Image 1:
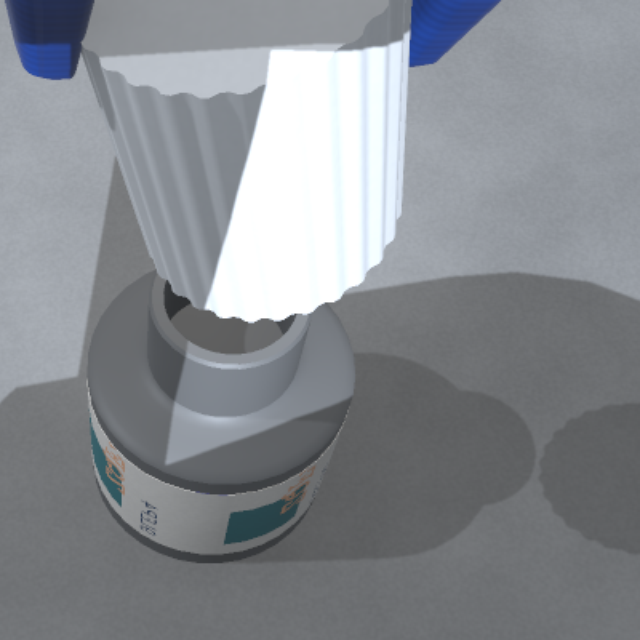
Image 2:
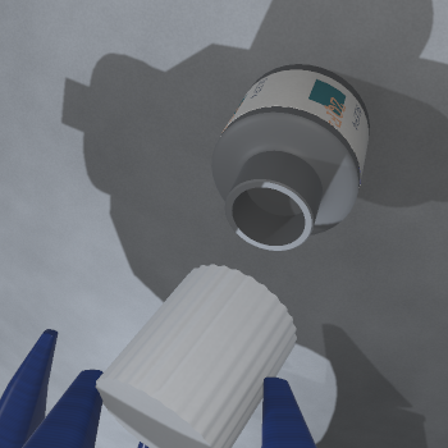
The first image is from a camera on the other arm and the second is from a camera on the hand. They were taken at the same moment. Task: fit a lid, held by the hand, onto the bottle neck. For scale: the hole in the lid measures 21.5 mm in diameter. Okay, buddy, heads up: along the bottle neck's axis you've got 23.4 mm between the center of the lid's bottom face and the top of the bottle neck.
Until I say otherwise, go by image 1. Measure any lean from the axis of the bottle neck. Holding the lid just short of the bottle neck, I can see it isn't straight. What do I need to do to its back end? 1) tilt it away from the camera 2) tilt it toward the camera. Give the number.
1
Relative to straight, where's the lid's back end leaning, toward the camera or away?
It's leaning toward the camera.
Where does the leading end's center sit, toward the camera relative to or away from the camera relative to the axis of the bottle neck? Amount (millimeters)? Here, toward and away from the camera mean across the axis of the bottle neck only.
Toward, 6 mm
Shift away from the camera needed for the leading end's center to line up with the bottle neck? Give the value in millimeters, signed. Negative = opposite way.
6
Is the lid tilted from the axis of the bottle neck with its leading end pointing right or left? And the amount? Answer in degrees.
Right, 11.7 deg
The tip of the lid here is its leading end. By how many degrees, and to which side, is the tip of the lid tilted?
11.7° to the right
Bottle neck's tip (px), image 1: [231, 297]
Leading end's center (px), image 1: [269, 209]
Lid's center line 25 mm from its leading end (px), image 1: [242, 14]
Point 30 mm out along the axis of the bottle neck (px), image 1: [259, 110]
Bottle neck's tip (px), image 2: [268, 217]
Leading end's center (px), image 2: [238, 313]
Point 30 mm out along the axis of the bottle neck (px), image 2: [229, 317]
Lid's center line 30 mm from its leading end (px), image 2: [156, 425]
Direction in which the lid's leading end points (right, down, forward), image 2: [0.44, -0.53, 0.73]
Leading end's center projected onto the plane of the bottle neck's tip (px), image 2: [266, 239]
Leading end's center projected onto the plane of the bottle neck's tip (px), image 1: [245, 340]
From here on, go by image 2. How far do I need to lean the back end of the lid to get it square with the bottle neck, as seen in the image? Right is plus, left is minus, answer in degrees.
12.6°
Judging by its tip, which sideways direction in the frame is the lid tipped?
Right
